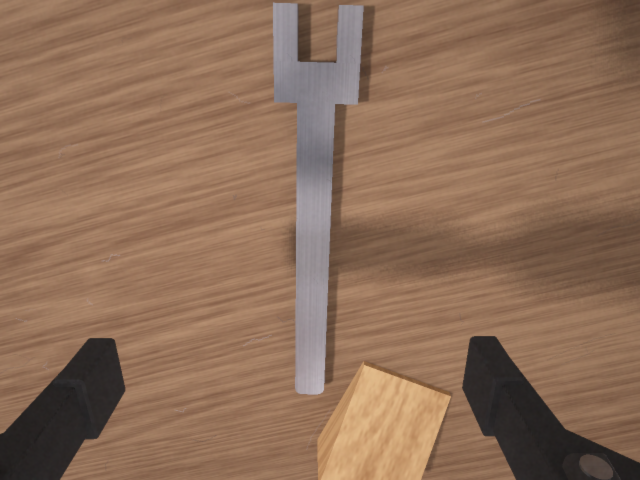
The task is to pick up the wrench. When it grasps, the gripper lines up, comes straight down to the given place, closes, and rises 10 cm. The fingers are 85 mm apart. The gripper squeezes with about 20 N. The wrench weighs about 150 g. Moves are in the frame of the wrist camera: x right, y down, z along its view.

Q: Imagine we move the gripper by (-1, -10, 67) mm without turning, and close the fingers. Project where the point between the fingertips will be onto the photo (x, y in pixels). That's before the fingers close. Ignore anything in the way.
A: (300, 291)

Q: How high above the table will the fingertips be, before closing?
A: 13 mm

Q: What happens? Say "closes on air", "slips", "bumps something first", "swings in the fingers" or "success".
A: closes on air

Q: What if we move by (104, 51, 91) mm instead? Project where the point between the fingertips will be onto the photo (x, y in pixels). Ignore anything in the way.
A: (531, 417)

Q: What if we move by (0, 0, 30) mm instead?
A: (299, 336)

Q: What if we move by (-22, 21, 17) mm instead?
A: (221, 419)

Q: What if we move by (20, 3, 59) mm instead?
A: (354, 328)

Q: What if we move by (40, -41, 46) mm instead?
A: (415, 211)

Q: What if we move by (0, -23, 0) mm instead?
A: (293, 271)

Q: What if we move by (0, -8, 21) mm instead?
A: (298, 317)

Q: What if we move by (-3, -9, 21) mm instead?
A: (287, 313)
